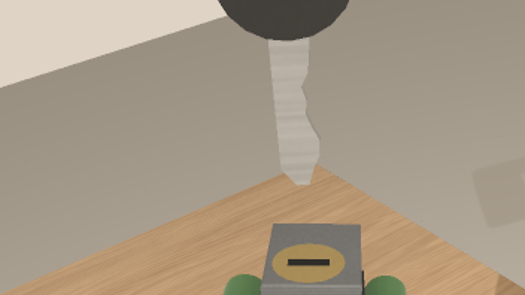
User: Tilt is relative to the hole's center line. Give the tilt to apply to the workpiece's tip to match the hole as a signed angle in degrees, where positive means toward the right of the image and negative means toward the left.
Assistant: -5°

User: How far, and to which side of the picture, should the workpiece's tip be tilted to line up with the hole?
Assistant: 5° to the left

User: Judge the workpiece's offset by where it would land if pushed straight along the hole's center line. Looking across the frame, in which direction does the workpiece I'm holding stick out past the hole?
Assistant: To the left.

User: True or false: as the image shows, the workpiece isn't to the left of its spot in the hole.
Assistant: False

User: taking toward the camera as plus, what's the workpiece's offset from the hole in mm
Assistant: -1.0 mm

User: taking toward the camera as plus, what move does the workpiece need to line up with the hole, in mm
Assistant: +1.0 mm

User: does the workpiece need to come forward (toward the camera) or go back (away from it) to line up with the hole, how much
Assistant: forward, 1.0 mm

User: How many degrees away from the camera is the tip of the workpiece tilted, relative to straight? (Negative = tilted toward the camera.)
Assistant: -6°
